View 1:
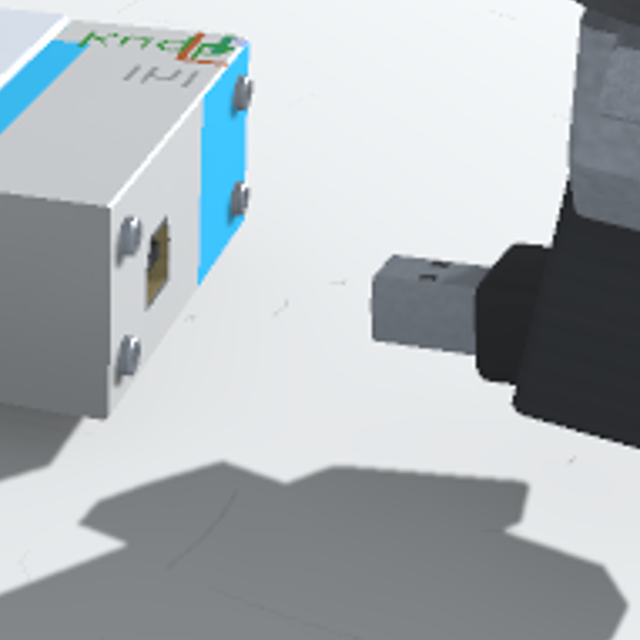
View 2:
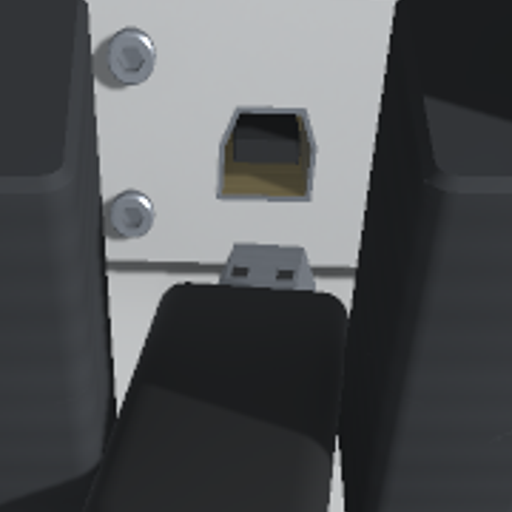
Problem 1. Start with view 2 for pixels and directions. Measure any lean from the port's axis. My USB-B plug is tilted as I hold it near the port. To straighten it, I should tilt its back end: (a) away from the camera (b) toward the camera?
a
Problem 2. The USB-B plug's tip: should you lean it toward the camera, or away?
toward
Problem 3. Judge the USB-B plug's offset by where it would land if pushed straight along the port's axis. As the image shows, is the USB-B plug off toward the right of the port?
No
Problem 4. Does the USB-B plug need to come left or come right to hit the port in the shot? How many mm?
Right, 1 mm
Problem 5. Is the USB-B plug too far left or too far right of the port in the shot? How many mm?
Left, 1 mm
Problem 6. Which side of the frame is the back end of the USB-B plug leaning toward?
Left
